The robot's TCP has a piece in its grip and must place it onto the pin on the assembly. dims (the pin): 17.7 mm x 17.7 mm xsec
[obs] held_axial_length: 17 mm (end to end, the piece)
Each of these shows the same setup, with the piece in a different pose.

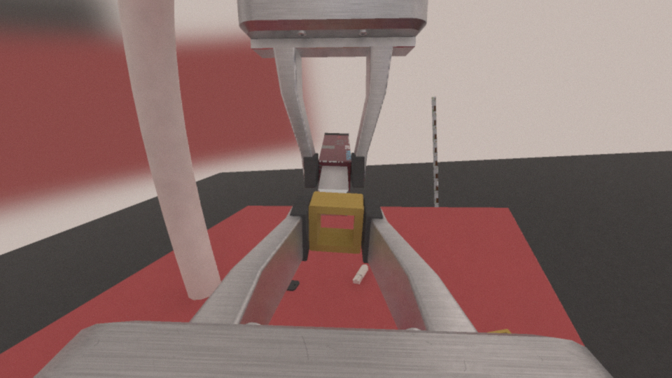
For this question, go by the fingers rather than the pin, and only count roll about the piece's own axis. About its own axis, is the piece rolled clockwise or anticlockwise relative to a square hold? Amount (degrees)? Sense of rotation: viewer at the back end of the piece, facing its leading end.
0 degrees
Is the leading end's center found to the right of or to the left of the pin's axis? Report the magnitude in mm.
2.9 mm right
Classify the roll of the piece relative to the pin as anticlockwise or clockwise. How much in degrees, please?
0 degrees
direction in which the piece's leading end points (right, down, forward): [0.07, -0.41, 0.91]

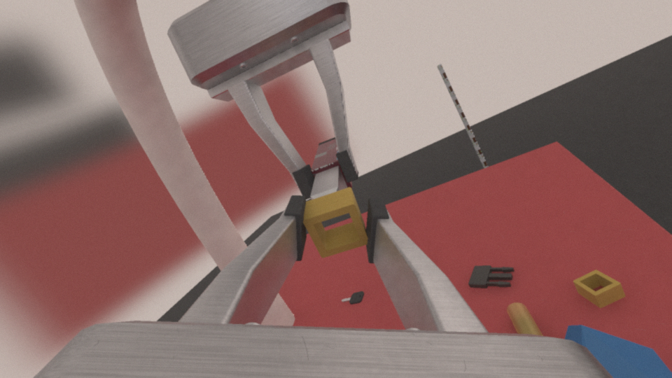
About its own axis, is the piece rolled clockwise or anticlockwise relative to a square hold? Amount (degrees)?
21 degrees anticlockwise
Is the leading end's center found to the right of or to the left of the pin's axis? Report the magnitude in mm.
3.6 mm right
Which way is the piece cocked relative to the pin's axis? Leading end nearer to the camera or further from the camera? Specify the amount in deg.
7 degrees nearer
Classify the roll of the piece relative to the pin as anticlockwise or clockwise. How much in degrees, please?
2 degrees clockwise
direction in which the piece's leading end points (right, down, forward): [-0.06, -0.50, 0.86]

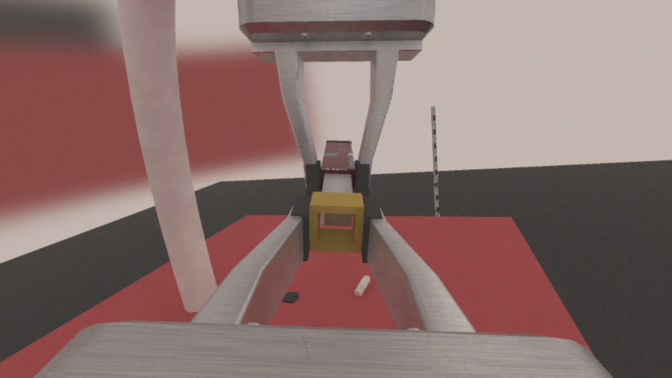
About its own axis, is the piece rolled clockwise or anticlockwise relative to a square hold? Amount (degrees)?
0 degrees
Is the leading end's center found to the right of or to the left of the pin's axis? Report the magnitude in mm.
0.0 mm
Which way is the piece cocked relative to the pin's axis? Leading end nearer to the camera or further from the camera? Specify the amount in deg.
0 degrees
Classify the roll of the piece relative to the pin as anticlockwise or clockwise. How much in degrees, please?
0 degrees
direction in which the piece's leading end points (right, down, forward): [0.02, -0.39, 0.92]

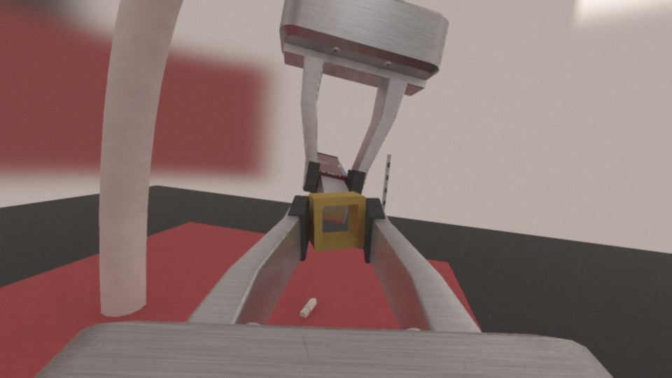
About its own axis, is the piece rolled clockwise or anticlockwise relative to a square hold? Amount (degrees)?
2 degrees anticlockwise
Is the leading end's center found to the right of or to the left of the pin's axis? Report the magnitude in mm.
2.2 mm left
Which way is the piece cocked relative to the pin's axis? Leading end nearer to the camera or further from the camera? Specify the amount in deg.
7 degrees further
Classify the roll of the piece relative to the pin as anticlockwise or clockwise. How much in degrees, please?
14 degrees anticlockwise
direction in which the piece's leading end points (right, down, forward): [-0.26, -0.13, 0.96]

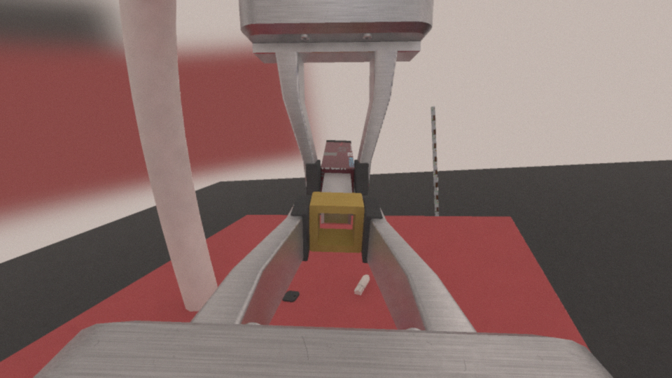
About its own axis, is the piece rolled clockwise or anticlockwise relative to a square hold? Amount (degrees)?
0 degrees
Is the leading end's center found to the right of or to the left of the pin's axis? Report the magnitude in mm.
0.2 mm right
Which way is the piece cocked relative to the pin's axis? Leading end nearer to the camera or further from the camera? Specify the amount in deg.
0 degrees
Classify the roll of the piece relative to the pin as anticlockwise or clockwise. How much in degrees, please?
0 degrees
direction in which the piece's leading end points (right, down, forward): [0.01, -0.39, 0.92]

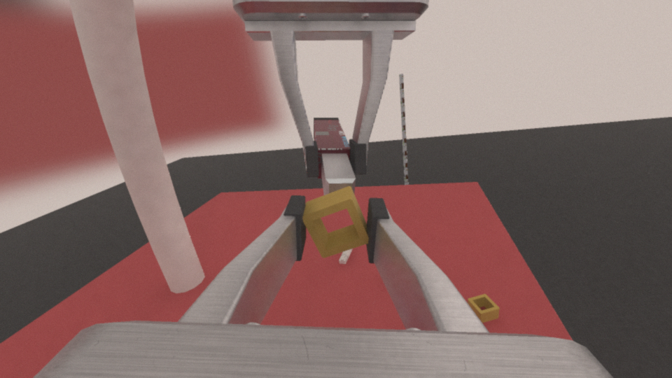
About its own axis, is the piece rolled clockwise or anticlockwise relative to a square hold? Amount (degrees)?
24 degrees anticlockwise
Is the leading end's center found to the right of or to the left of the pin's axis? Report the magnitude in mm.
4.4 mm left
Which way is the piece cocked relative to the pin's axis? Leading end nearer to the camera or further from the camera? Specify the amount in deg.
7 degrees further
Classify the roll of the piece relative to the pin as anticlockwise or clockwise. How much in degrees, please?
24 degrees anticlockwise
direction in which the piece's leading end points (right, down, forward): [0.02, -0.39, 0.92]

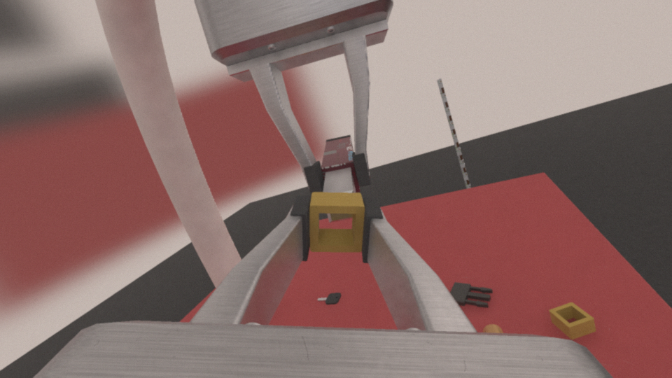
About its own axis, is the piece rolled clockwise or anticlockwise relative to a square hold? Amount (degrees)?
0 degrees
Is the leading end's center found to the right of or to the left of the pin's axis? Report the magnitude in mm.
2.7 mm left
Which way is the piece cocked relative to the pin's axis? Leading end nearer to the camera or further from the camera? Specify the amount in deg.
1 degree further
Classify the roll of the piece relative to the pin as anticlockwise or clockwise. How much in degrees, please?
14 degrees clockwise
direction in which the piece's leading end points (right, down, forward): [-0.02, -0.39, 0.92]

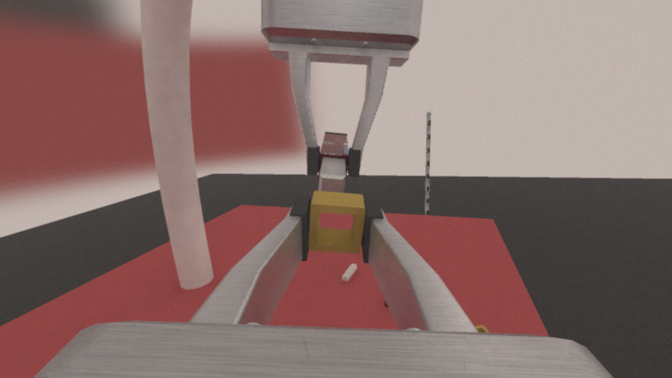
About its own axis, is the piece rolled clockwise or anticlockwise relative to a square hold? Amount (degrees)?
3 degrees clockwise
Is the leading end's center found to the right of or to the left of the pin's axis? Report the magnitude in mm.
4.0 mm right
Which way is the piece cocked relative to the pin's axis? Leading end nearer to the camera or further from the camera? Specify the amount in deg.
0 degrees
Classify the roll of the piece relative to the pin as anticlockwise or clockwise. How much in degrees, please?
1 degree anticlockwise
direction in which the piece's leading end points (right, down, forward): [0.02, -0.39, 0.92]
